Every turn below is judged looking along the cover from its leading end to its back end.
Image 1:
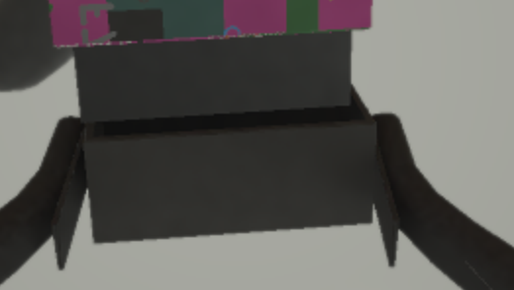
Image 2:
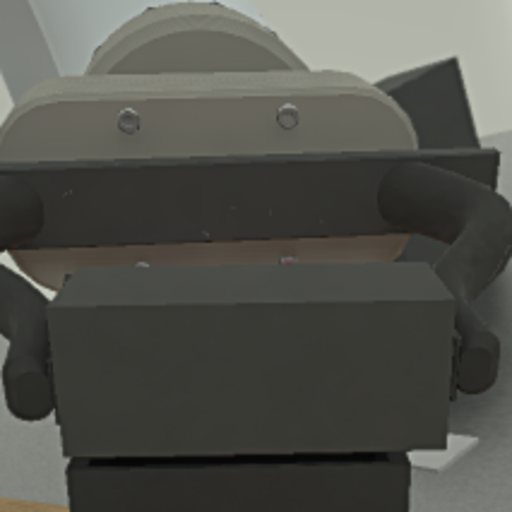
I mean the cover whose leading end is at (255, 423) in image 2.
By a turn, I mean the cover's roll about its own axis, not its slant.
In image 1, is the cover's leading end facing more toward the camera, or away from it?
toward
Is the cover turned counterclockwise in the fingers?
yes
